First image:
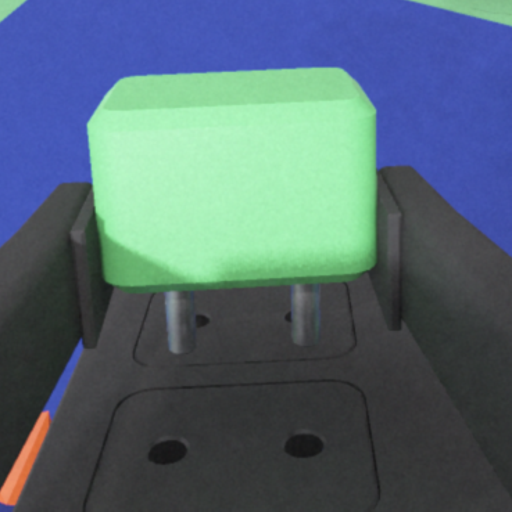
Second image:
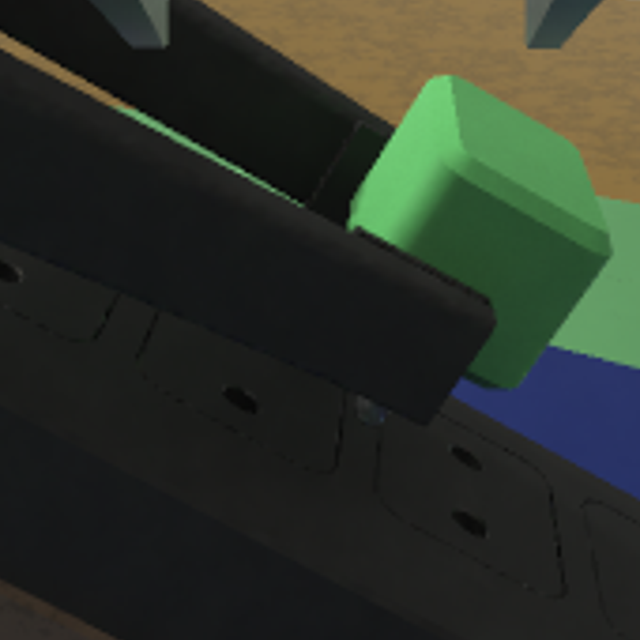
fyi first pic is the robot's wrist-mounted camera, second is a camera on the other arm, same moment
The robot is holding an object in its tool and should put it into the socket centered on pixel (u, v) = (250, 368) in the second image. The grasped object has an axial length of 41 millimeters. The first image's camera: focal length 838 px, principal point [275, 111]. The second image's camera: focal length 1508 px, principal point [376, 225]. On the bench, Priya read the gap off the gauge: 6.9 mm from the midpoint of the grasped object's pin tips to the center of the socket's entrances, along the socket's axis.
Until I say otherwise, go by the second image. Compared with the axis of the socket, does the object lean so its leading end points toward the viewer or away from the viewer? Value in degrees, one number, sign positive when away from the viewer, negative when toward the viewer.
+1
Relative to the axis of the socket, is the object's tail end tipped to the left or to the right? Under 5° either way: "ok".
ok
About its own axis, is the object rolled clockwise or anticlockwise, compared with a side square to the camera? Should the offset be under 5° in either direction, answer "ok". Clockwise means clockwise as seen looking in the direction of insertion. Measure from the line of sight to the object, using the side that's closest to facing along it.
Anticlockwise
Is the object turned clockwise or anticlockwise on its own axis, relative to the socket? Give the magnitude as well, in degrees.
Anticlockwise, 3°
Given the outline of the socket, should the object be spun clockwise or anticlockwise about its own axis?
Clockwise
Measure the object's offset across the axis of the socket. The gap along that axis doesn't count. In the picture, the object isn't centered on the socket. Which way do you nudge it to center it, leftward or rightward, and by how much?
Leftward, 14.8 mm
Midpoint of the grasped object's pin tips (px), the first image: [245, 345]
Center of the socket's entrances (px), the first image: [235, 446]
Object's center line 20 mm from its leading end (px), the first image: [239, 224]
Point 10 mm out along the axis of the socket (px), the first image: [230, 383]
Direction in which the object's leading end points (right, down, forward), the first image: [0.04, 0.97, 0.25]
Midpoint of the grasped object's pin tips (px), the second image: [365, 384]
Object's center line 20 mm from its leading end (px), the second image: [440, 272]
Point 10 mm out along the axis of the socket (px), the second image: [284, 312]
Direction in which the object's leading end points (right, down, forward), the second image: [-0.51, 0.79, 0.33]
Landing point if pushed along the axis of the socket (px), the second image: [340, 422]
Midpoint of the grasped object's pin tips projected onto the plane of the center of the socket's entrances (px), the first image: [248, 384]
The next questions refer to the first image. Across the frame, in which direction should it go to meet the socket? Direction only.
left
